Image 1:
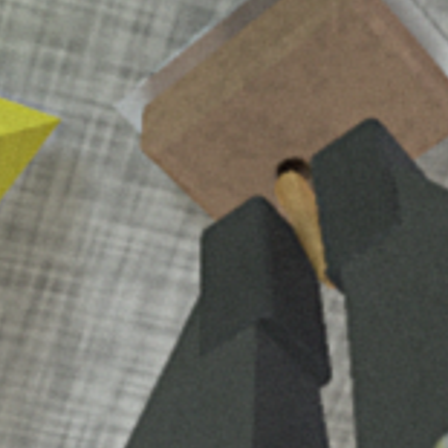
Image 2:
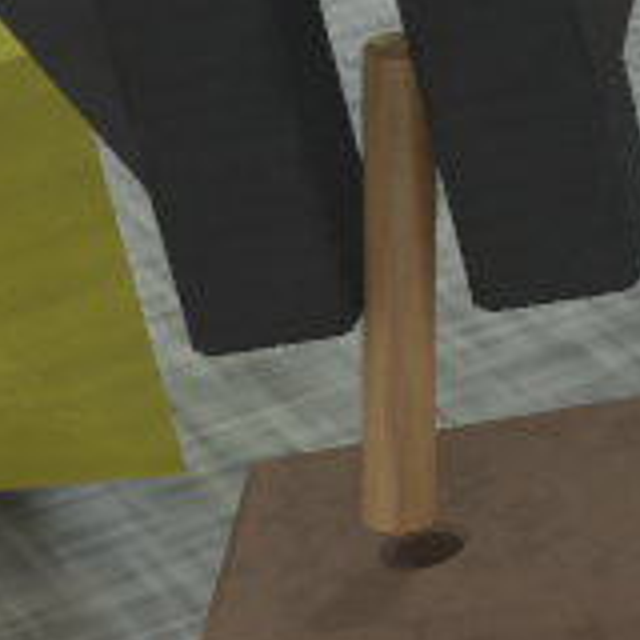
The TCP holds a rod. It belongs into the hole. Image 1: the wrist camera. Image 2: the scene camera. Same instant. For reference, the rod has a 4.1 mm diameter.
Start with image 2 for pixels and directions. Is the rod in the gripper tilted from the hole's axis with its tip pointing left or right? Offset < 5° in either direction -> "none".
Left

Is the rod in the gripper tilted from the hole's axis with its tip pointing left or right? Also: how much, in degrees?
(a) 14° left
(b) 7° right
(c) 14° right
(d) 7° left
a

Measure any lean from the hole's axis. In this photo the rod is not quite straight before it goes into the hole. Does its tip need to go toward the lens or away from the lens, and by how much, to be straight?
Away from the lens, 3°

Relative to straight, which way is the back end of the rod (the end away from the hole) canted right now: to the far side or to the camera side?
Far side
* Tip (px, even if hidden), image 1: x=289, y=186
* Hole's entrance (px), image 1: x=294, y=174
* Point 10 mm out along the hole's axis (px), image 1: x=300, y=217
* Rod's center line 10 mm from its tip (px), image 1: x=304, y=212
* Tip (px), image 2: x=399, y=526
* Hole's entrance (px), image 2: x=424, y=545
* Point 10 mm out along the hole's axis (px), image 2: x=382, y=393
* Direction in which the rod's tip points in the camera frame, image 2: [-0.03, 0.95, 0.31]
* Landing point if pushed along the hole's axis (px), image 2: x=405, y=550
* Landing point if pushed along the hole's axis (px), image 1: x=288, y=180
